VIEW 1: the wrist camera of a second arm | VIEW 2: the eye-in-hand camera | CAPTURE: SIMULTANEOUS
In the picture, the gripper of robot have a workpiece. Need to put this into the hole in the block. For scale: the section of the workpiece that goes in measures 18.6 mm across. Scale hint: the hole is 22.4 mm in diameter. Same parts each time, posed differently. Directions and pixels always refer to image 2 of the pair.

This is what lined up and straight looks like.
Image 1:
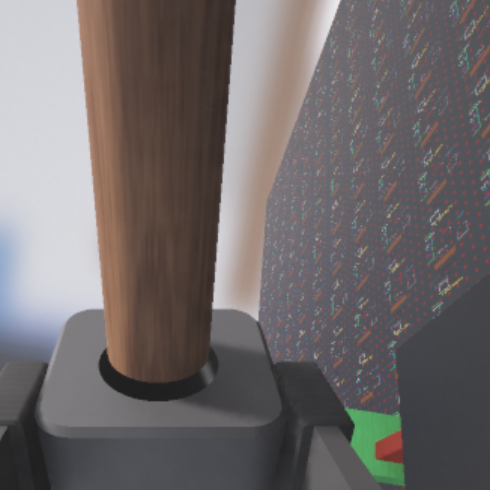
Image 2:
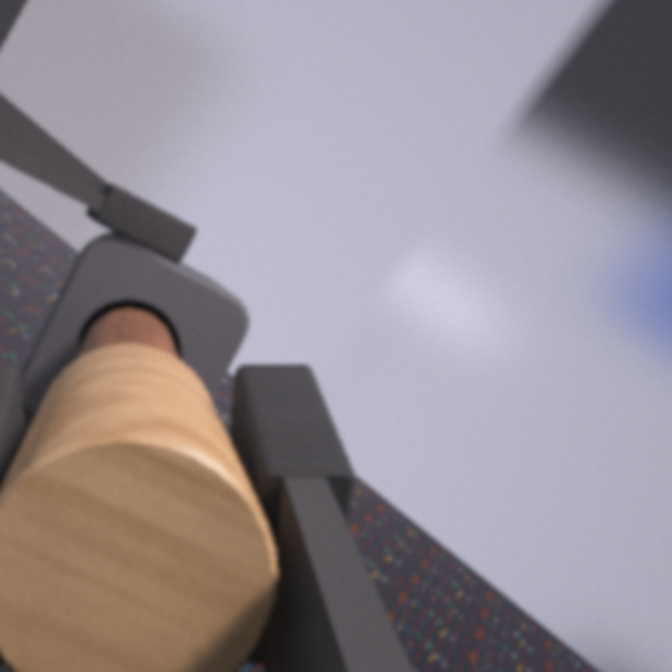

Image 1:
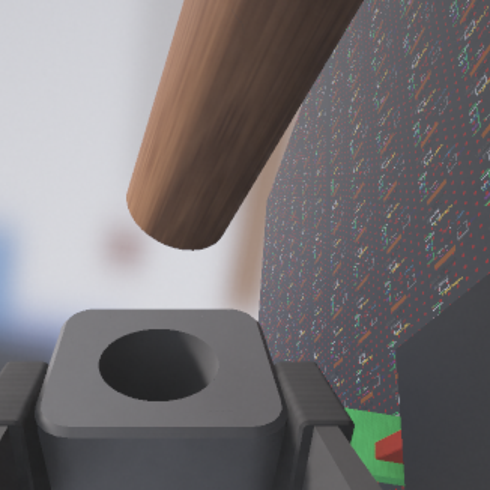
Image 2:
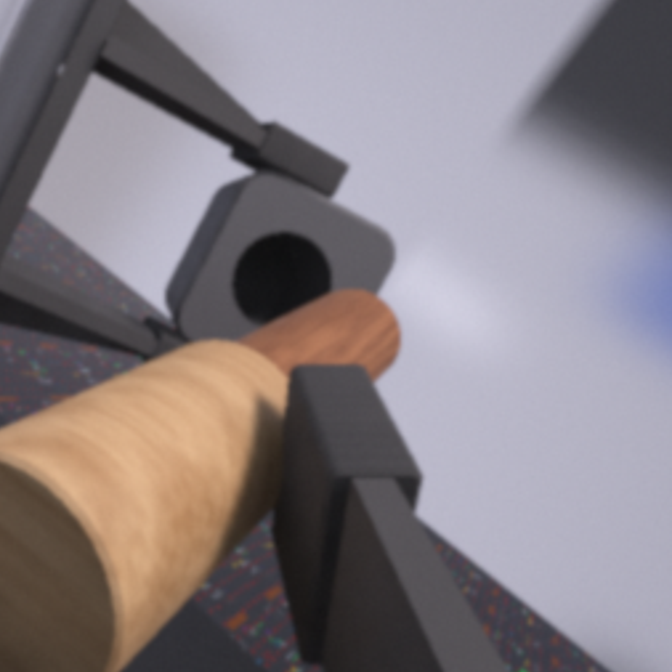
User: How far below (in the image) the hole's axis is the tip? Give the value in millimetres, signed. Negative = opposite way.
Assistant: +8.6
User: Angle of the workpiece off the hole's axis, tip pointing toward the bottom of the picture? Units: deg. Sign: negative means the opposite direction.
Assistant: -4

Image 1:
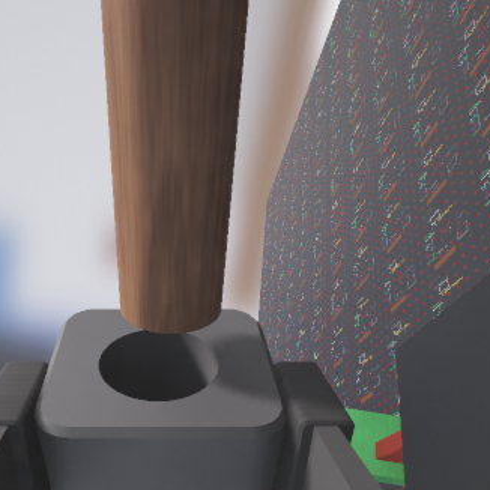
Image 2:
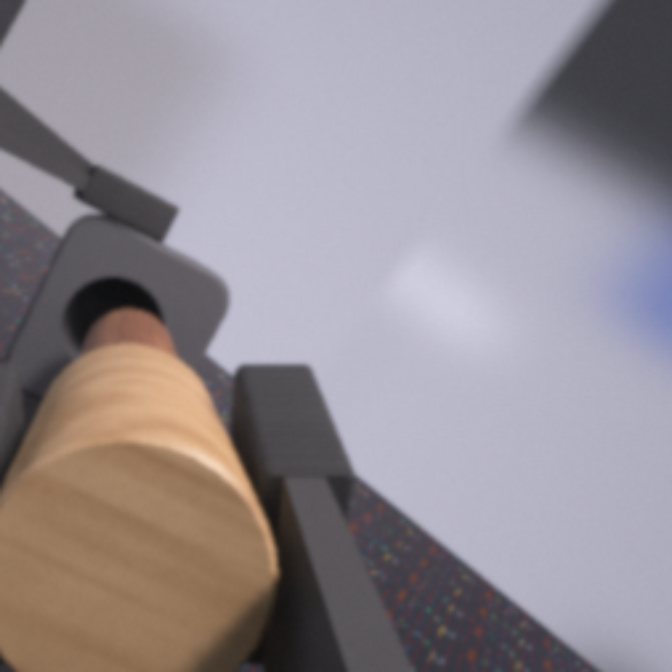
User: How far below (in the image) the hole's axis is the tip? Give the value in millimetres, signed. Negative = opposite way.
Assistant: +4.2
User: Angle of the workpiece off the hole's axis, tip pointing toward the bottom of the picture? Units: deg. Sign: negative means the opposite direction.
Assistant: 0
